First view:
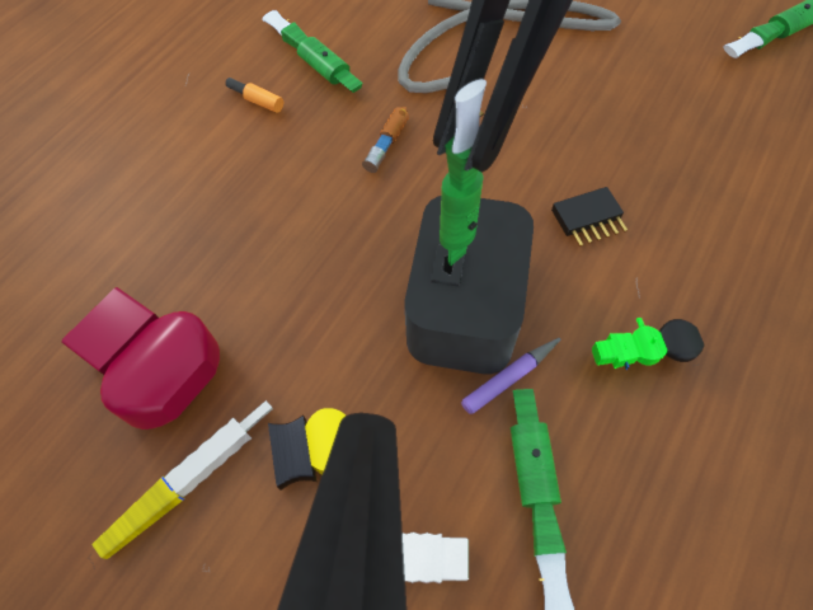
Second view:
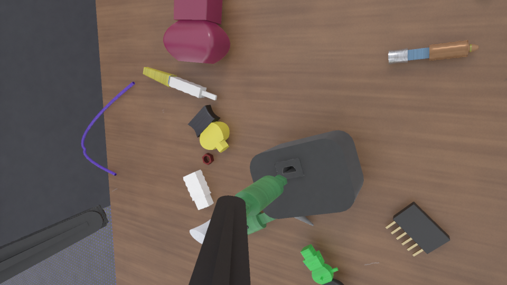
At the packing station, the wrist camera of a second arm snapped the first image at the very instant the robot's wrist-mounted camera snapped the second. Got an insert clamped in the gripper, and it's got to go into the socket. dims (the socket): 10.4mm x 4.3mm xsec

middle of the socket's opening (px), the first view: (448, 263)
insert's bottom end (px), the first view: (455, 257)
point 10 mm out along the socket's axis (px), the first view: (449, 250)
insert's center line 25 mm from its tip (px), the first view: (458, 222)
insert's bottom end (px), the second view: (281, 178)
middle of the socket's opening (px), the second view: (288, 169)
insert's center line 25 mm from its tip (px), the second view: (266, 189)
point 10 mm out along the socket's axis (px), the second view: (283, 173)
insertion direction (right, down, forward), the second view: [0.47, -0.18, 0.87]
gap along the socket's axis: 9.2 mm
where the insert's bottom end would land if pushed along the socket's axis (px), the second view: (286, 174)
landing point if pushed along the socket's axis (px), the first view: (454, 268)

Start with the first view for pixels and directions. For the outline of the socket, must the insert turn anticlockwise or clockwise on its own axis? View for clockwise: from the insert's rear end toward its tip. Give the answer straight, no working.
anticlockwise

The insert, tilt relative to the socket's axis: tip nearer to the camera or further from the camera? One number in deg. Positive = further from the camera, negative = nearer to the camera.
0

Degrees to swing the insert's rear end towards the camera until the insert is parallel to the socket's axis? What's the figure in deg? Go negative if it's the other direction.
0

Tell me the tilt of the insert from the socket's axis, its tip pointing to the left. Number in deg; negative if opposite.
0

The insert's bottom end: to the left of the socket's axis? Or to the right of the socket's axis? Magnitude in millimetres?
2.9 mm right

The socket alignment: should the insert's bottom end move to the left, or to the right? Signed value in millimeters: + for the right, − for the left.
-2.9

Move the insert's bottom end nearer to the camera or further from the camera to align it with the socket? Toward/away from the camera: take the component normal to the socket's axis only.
further

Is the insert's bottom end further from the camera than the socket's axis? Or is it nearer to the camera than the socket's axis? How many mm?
2.5 mm nearer

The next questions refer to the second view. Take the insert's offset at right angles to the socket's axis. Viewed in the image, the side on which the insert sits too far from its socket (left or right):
Left
